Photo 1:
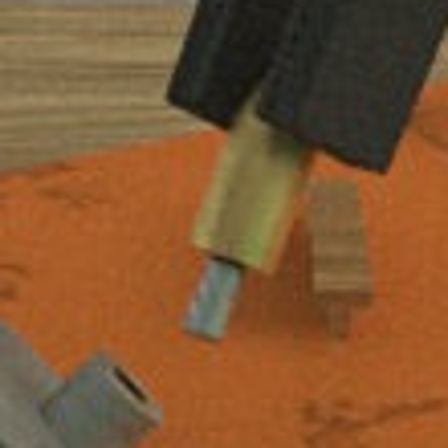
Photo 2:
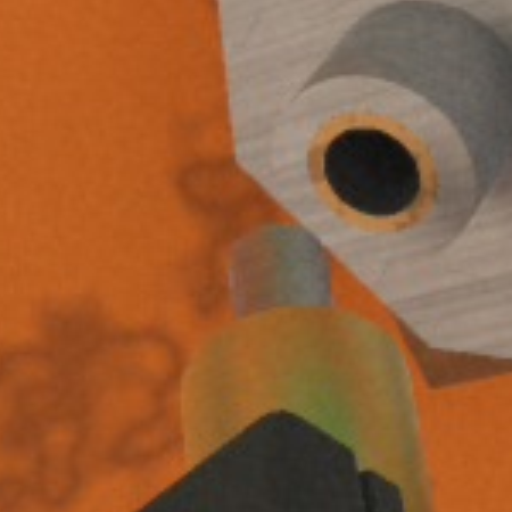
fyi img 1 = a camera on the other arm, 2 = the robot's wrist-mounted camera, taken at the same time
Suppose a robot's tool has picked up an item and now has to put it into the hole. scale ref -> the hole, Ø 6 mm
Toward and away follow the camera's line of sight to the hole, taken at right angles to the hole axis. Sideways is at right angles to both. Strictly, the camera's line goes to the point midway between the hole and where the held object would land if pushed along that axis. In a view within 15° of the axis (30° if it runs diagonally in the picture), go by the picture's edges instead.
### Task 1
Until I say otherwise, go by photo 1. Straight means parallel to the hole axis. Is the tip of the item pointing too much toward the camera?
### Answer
Yes
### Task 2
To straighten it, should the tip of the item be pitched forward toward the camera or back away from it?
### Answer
The tip should be pitched back away from the camera.
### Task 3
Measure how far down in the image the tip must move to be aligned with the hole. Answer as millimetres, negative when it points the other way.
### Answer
-2
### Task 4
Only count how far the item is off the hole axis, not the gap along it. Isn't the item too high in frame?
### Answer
No
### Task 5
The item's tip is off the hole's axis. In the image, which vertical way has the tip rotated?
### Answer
Down
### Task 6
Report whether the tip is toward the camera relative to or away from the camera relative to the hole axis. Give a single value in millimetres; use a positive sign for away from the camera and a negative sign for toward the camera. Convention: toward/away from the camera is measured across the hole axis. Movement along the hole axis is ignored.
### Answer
-1
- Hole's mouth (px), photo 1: (130, 386)
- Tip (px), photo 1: (199, 339)
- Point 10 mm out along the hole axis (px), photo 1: (185, 334)
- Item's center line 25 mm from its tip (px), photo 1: (267, 161)
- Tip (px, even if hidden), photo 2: (274, 250)
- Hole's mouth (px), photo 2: (371, 171)
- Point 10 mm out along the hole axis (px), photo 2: (310, 255)
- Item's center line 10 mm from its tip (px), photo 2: (292, 375)
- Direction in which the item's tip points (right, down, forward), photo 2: [0.01, -0.65, 0.76]
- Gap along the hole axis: 11 mm
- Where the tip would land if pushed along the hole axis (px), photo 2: (344, 158)
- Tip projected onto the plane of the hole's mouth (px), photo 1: (138, 396)
